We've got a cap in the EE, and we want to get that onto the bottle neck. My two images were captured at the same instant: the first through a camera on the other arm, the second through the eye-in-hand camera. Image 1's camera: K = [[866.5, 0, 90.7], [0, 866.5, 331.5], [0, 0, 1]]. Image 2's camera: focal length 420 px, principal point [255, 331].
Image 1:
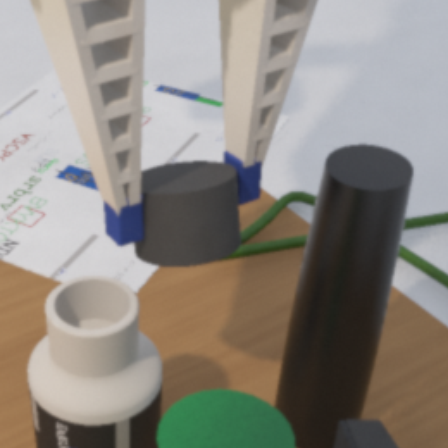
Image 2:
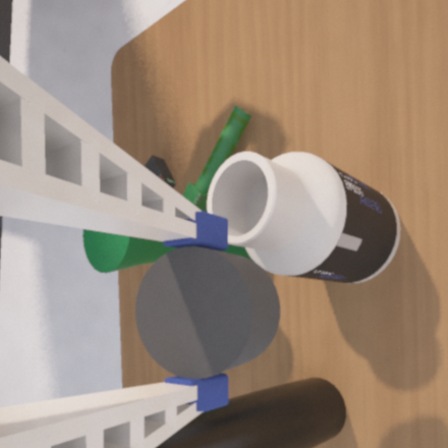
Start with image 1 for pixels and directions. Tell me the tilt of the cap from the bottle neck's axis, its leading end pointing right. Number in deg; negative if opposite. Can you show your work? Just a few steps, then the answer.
Leading end at [187, 247]
20 mm back along its center line: [181, 182]
If it were straight, that would be at [190, 190]
The difference has a component of 8.3 px left
At about 3.5 px/mm, that's 8.3 / 3.5 = 2.4 mm
Its rear end leans asin(2.4 / 20) = 7° that way, so its leading end points right
Final answer: 7
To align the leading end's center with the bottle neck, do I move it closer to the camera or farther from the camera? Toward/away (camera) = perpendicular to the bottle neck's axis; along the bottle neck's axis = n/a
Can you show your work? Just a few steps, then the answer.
Image 1: leading end at [187, 247], bottle neck at [92, 303]
Image 2: leading end at [228, 310], bottle neck at [238, 198]
Let g be the gap along the axis, d the offset away from image 1's camera, and s the offset to the right in image 1
s ≈ 28.0 mm
In image 1 it looks 15.7 mm out along the axis: 0.76 g + 0.65 d - 0.05 s = 15.7
In image 2 it looks -6.0 mm out along the axis: 0.68 g - 0.73 d + 0.1 s = -6.0
Solving: g = 6.8 mm, d = 18.4 mm
Final answer: closer
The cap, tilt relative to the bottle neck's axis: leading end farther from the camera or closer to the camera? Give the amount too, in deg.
17° closer
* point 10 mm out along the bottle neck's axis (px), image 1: [91, 276]
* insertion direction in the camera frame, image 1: [0.03, 0.73, 0.68]
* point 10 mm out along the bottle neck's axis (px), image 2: [215, 191]
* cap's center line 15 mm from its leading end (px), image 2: [203, 312]
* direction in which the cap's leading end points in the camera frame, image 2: [0.35, -0.08, 0.93]
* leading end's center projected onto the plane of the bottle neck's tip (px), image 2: [242, 310]
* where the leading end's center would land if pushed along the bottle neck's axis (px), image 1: [186, 264]
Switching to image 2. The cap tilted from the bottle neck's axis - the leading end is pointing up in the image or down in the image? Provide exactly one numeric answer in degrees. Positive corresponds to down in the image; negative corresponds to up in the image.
1
